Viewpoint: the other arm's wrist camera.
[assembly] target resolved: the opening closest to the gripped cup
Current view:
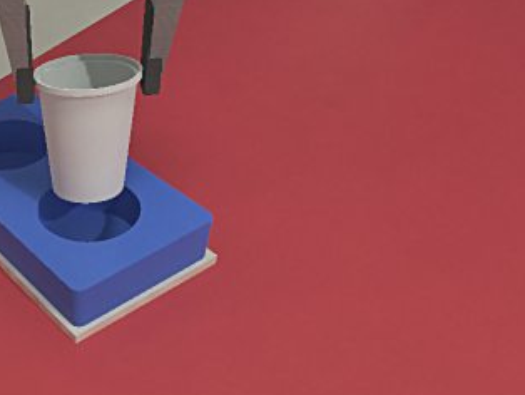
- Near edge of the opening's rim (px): (88, 242)
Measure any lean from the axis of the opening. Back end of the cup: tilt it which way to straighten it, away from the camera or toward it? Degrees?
Toward the camera, 8°
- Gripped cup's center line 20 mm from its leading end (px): (87, 137)
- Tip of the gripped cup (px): (88, 185)
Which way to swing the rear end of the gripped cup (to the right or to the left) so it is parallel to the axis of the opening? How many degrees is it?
1° right
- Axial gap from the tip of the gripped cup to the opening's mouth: 8.5 mm
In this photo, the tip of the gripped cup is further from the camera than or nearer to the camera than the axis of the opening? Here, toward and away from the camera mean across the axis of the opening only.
Further
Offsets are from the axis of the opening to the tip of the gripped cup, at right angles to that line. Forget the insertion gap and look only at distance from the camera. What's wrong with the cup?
Too far from the camera.
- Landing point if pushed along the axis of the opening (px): (87, 202)
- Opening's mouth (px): (88, 208)
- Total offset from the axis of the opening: 3.6 mm
